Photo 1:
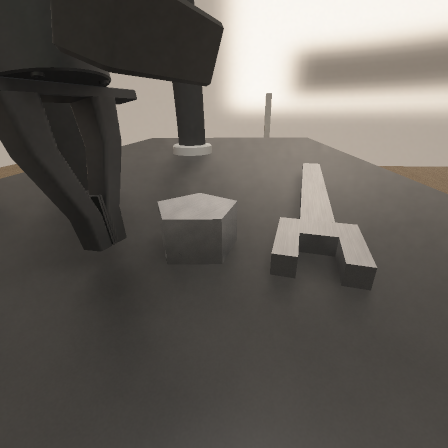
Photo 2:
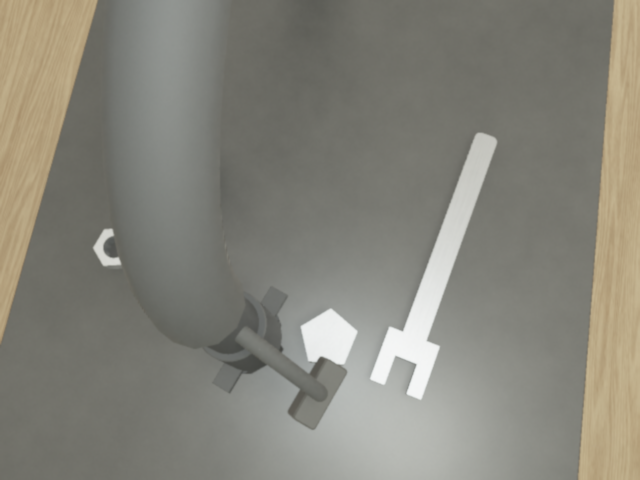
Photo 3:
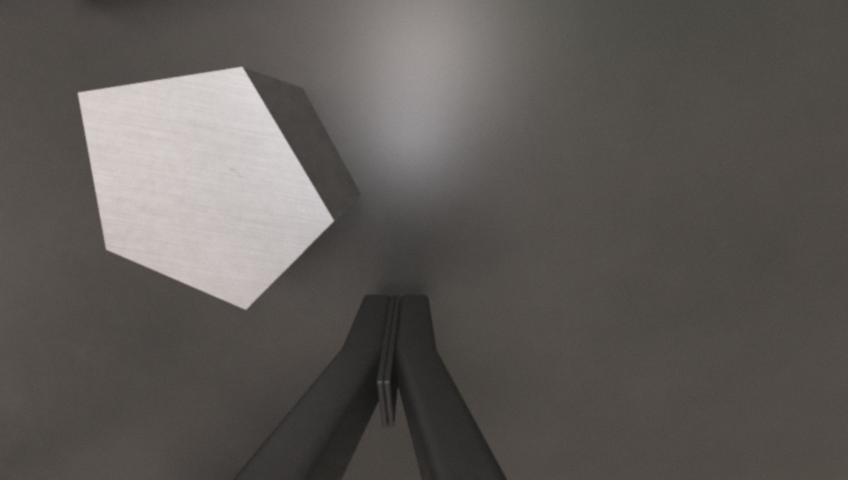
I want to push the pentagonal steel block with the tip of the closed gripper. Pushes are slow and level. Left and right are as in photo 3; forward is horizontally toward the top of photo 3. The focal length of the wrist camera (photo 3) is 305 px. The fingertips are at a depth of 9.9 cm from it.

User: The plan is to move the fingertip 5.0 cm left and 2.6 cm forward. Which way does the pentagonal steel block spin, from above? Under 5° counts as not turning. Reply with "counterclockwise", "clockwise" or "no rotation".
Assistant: clockwise

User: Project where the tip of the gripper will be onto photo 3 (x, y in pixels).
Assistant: (226, 240)

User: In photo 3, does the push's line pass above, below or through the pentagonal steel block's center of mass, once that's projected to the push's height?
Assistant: Below it
